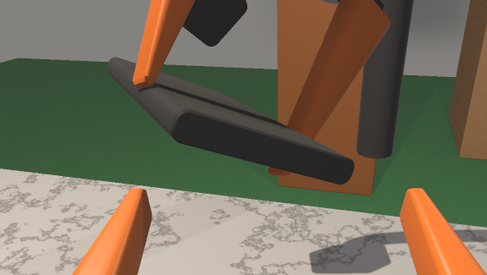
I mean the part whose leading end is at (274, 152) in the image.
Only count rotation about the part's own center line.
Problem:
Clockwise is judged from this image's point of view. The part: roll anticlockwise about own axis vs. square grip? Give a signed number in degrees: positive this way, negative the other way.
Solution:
16.2
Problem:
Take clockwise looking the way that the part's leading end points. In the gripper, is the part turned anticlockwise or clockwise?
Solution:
Clockwise
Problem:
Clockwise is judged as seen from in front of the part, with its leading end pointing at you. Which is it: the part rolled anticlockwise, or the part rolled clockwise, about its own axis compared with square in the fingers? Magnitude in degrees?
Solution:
Anticlockwise, 16.2 deg
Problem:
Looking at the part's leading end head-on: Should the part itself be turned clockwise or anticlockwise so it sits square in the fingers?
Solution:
Clockwise
